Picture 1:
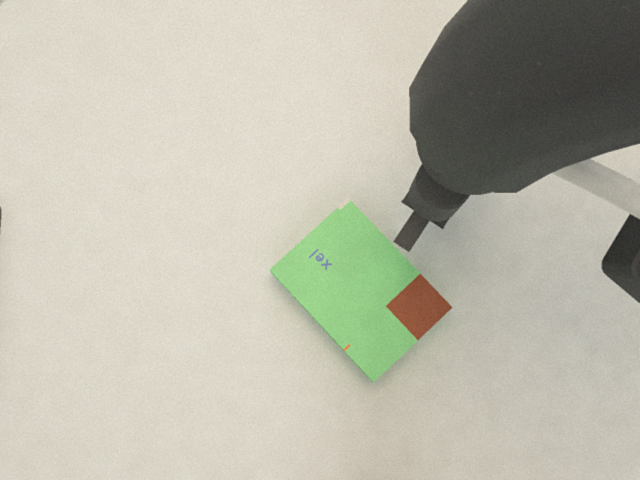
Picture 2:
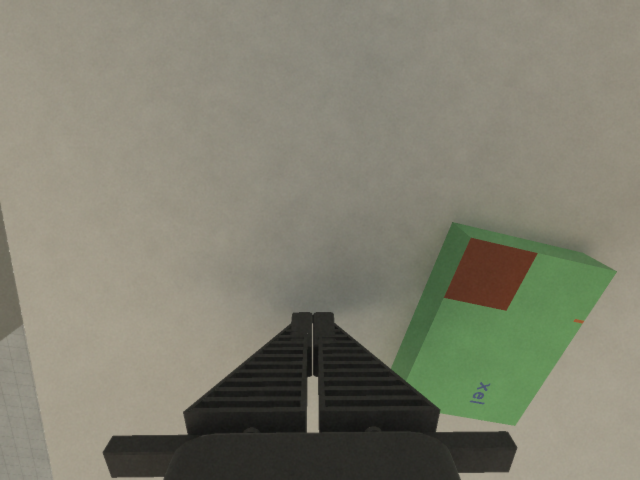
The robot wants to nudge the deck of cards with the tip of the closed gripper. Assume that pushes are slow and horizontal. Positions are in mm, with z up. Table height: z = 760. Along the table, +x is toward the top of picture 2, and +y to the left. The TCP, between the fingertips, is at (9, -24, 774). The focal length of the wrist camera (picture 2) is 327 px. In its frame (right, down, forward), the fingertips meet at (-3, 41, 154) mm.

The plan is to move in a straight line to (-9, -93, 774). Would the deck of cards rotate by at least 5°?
Yes.

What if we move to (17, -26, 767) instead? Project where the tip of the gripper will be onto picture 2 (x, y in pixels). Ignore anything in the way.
(318, 305)
